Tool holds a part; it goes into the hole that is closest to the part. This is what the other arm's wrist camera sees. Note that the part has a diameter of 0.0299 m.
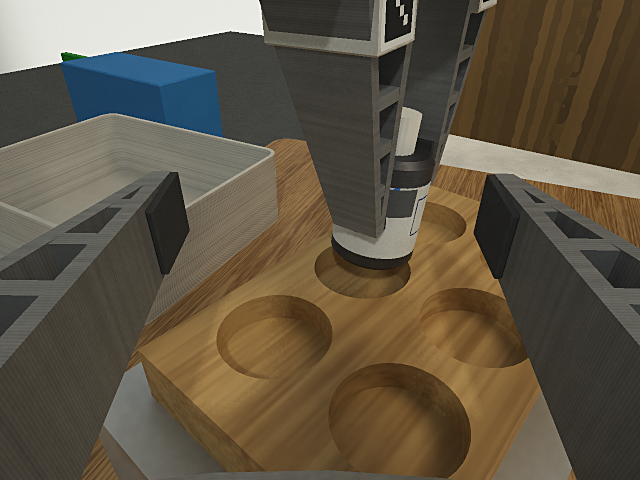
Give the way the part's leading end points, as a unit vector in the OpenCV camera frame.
[-0.12, 0.86, 0.49]
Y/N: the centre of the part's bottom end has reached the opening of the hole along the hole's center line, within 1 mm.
No
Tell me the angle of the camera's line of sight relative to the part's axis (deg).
60°
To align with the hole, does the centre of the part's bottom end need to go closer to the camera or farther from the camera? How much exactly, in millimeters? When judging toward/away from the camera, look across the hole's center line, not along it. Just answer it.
Closer, 2.9 mm
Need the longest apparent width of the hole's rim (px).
96 px
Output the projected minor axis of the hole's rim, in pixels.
57 px
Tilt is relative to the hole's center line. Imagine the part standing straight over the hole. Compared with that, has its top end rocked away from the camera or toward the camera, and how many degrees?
Away from the camera, 5 degrees.
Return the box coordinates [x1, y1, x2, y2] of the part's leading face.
[335, 233, 405, 270]
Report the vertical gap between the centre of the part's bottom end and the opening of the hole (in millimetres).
5.7 mm
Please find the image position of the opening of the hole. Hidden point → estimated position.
[362, 267]
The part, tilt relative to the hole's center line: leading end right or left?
Left
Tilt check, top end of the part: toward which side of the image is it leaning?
Right
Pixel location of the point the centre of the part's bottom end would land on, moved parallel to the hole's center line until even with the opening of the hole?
[369, 263]
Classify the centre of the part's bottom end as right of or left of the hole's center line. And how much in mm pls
Right, 2.6 mm
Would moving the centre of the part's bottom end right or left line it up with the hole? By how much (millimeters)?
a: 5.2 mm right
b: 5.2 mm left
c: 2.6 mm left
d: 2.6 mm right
c
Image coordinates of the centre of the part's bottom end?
[370, 250]
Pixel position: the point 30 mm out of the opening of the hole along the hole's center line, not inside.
[367, 195]
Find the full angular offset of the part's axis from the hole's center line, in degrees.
7°
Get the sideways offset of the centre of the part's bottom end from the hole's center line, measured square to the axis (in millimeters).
3.9 mm
